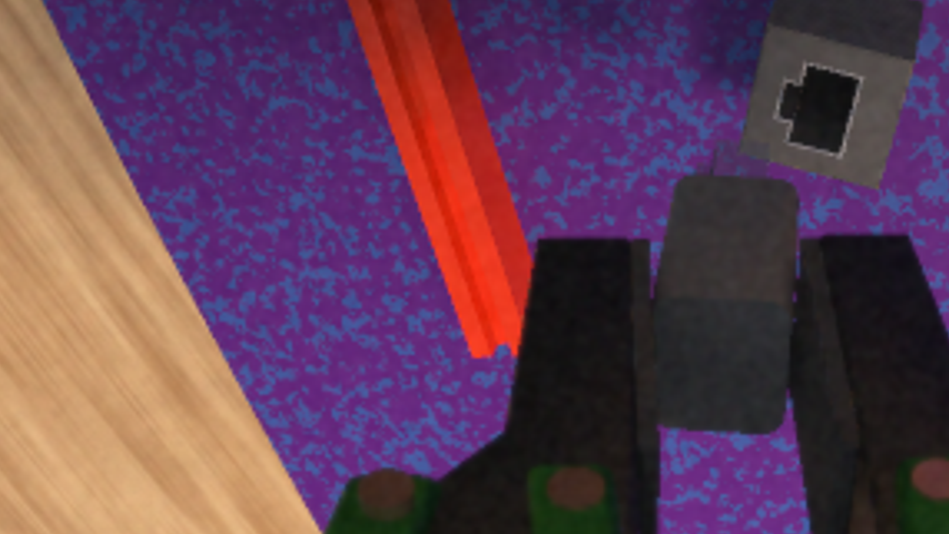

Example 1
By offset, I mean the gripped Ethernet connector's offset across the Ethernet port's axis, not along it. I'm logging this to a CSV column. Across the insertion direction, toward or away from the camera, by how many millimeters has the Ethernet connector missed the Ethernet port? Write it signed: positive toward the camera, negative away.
-1.9
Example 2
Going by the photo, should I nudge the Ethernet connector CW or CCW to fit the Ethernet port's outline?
Nudge it 10° CW.
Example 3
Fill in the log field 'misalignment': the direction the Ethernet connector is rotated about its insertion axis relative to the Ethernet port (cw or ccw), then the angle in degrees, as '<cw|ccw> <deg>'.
ccw 10
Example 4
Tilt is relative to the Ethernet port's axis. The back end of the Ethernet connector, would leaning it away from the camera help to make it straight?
Yes
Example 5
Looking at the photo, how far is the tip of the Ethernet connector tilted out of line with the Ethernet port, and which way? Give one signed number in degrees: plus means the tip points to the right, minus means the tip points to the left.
-5°
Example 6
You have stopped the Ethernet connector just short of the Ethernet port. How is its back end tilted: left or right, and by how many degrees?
Right, 5°
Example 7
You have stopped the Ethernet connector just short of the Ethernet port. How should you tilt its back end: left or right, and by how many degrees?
Left, 5°
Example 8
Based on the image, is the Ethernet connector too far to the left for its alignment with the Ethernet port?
Yes
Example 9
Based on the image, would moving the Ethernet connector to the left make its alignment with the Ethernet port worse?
Yes
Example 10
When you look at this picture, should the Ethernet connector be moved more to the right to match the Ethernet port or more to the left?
right
